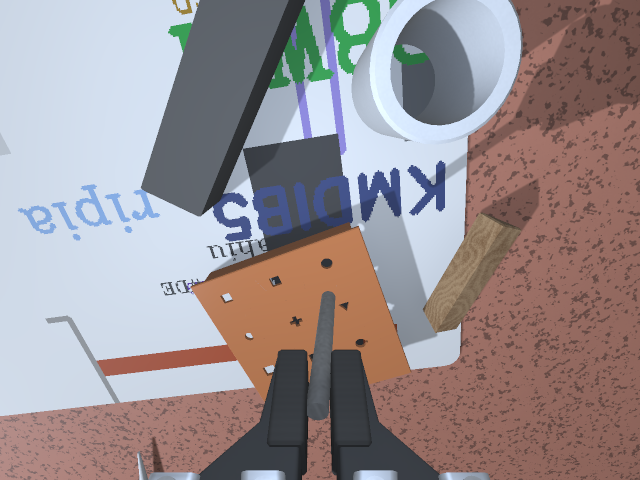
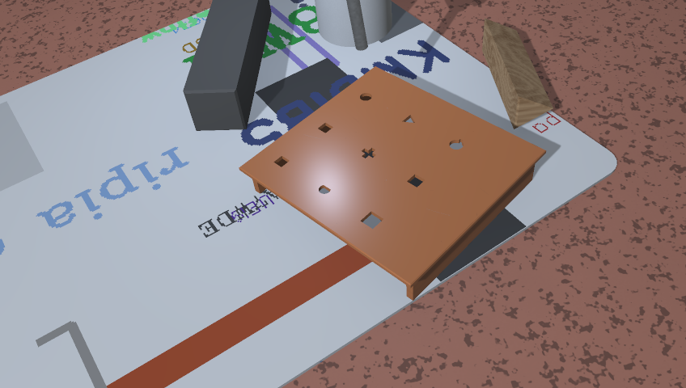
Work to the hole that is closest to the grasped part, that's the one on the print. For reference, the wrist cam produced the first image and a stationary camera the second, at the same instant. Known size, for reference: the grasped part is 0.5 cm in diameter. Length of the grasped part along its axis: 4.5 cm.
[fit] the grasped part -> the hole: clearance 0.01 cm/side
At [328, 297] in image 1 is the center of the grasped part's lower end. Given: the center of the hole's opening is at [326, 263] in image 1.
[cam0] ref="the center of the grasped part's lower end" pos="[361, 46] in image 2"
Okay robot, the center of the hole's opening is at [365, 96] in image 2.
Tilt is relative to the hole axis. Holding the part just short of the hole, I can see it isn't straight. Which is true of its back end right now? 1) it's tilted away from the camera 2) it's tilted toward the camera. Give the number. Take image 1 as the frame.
2

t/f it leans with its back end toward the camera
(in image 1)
true

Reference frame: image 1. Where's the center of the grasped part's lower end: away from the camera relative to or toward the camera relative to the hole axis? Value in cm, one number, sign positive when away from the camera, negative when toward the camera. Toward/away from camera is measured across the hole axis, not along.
-0.01

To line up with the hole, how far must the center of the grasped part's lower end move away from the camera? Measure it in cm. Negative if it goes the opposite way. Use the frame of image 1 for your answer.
0.01

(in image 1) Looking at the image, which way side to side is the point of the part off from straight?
Right

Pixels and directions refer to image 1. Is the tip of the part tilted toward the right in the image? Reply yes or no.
yes
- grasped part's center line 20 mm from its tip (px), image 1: [324, 334]
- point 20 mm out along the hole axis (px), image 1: [328, 288]
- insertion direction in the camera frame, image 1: [0.00, -0.37, 0.93]
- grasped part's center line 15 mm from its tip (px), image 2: [355, 15]
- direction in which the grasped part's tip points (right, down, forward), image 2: [0.17, 0.66, 0.73]
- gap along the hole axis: 2.60 cm
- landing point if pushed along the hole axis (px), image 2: [365, 96]
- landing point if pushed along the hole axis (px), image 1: [326, 263]

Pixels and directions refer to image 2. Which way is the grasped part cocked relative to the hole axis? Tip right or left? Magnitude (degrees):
5.1° right
